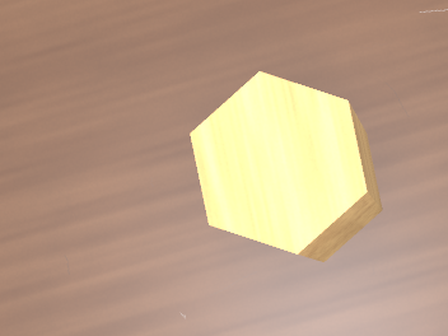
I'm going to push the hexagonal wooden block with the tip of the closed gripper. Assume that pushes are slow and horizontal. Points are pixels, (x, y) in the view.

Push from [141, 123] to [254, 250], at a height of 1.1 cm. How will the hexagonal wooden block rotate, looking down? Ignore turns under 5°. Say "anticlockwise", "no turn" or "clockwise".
anticlockwise
